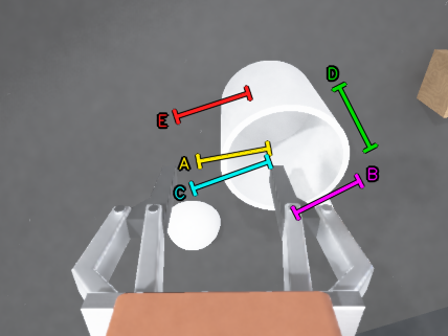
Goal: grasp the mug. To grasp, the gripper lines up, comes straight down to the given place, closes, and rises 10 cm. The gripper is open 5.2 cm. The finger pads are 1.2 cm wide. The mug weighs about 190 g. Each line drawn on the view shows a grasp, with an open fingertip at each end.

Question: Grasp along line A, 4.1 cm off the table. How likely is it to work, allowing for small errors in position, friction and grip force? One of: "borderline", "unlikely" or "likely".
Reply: likely
